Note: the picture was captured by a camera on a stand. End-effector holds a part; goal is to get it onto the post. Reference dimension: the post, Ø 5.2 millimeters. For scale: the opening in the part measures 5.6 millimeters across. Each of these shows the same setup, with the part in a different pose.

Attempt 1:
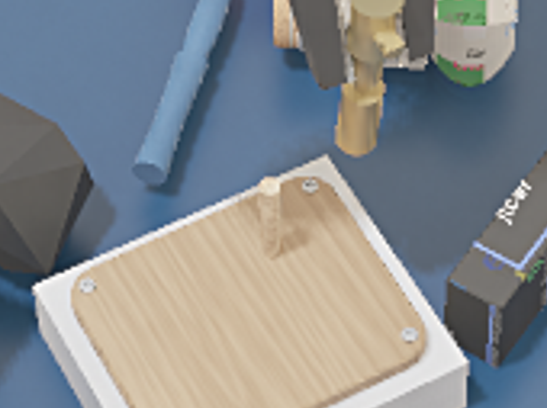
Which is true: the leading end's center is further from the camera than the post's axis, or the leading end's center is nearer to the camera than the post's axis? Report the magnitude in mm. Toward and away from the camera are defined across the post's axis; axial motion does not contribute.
Further, 6.0 mm
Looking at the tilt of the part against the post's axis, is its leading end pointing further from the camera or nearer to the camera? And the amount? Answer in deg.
Further, 2°
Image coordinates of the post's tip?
(269, 186)
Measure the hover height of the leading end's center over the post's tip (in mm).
10.2 mm

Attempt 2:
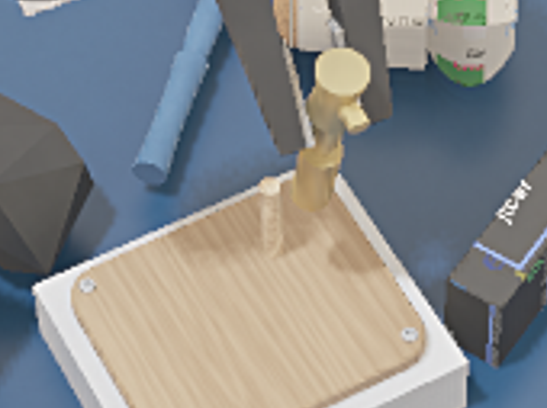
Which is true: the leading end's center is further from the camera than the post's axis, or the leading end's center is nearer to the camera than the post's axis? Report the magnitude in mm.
Nearer, 6.1 mm
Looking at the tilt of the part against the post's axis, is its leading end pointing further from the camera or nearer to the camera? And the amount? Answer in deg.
Further, 7°
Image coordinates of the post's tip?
(269, 186)
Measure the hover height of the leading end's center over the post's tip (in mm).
4.9 mm

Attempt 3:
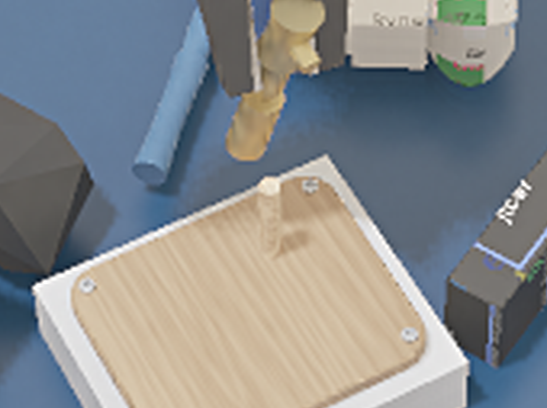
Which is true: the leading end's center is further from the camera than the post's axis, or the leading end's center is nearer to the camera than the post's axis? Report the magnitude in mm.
Further, 8.9 mm
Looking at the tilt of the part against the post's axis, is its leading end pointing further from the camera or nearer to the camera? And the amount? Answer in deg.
Further, 3°
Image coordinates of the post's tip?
(269, 186)
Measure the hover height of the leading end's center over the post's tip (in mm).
5.4 mm

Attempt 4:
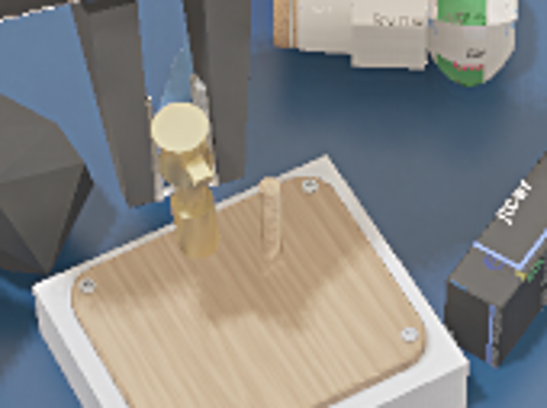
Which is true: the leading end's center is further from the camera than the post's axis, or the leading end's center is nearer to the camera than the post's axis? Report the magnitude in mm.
Nearer, 16.1 mm
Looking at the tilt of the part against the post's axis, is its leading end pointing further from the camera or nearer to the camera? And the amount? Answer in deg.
Further, 8°
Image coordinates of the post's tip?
(269, 186)
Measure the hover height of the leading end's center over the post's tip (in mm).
2.0 mm

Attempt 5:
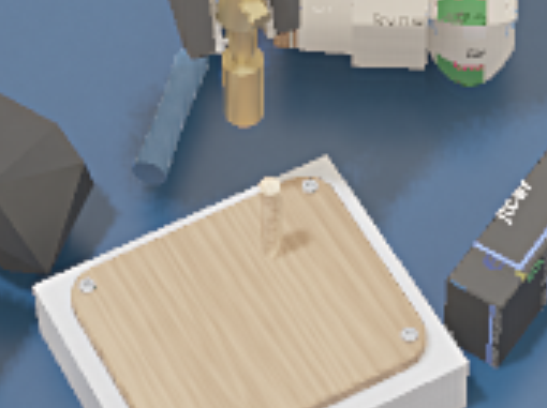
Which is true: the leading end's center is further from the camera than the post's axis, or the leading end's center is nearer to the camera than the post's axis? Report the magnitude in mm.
Further, 19.3 mm
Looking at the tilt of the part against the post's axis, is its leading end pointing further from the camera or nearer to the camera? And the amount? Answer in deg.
Further, 1°
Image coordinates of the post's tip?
(269, 186)
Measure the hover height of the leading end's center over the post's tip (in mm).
5.3 mm

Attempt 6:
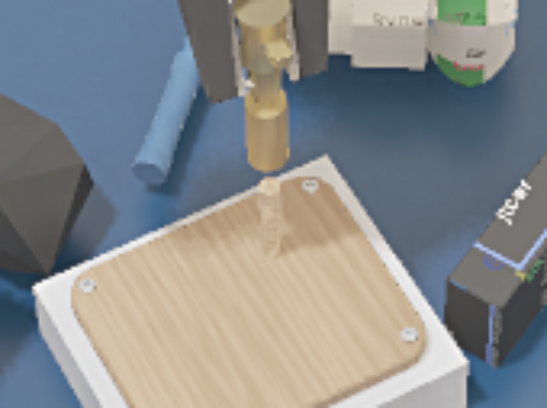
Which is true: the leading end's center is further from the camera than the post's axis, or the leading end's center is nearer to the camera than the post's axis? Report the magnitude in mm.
0.0 mm
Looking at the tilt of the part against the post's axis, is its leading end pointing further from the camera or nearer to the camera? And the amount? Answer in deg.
0°
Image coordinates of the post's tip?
(269, 186)
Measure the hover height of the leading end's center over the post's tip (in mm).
12.6 mm

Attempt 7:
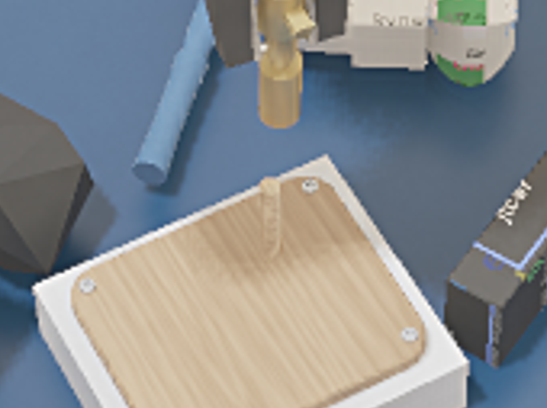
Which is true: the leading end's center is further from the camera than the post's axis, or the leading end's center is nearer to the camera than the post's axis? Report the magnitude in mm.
Nearer, 2.1 mm
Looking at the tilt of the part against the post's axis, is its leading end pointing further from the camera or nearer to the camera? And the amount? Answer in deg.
Further, 6°
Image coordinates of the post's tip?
(269, 186)
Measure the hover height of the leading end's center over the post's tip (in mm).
32.5 mm

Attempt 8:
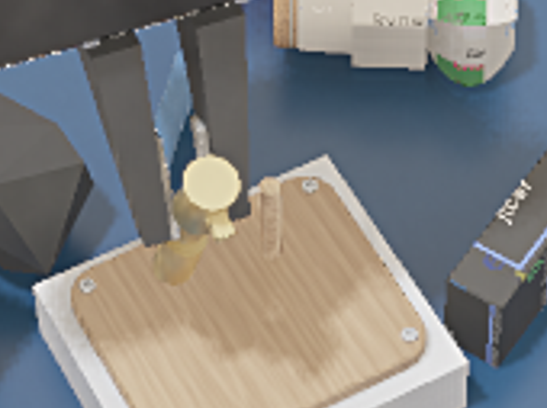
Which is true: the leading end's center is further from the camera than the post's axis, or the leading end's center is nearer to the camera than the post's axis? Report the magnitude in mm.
Nearer, 22.5 mm
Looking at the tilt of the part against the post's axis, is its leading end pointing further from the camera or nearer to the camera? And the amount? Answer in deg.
Further, 16°
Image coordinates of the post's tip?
(269, 186)
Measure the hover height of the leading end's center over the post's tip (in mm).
2.0 mm
